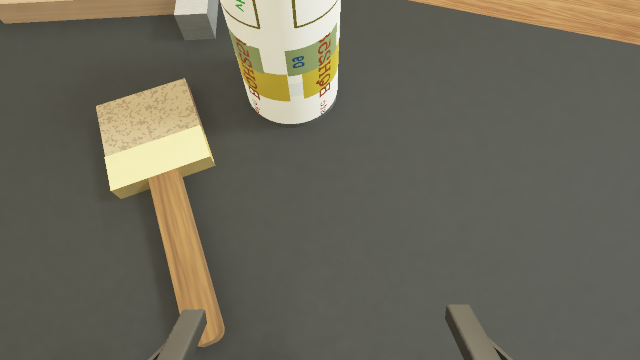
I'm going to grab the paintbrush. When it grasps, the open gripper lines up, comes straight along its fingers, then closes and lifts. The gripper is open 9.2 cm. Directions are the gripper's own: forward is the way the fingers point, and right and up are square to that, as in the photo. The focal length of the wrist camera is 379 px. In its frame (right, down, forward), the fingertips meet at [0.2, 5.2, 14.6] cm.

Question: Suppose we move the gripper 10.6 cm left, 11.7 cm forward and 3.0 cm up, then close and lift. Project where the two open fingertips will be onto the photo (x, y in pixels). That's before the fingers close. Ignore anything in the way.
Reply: [90, 162] and [230, 159]

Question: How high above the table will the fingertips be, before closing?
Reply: 1.0 cm

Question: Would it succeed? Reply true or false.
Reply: true

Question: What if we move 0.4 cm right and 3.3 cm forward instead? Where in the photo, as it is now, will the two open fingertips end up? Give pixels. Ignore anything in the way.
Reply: [234, 269] and [431, 265]

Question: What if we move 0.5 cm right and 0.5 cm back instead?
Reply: [215, 325] and [463, 321]
